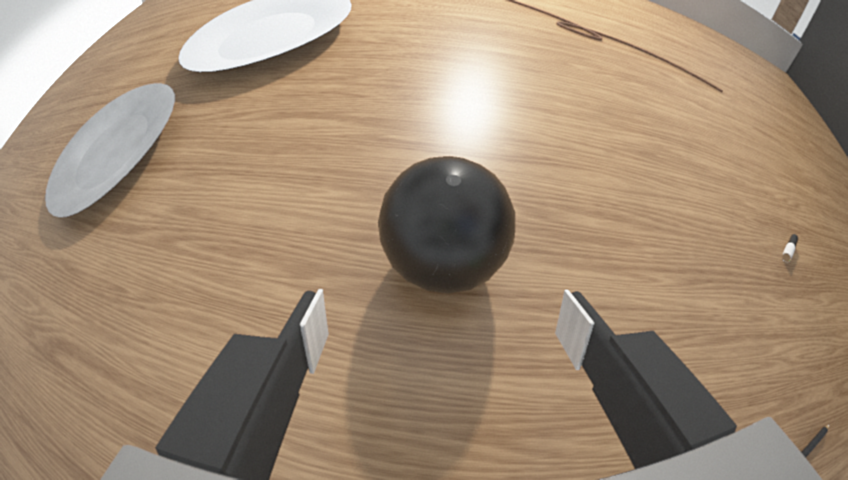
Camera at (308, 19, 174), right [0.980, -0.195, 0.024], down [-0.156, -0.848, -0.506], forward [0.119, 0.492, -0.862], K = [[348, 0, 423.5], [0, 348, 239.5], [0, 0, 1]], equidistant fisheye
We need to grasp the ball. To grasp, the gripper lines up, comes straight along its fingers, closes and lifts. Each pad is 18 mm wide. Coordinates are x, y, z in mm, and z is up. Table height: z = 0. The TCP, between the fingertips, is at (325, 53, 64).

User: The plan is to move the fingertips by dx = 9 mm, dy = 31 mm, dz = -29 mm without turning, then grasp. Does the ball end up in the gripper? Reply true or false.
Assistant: false
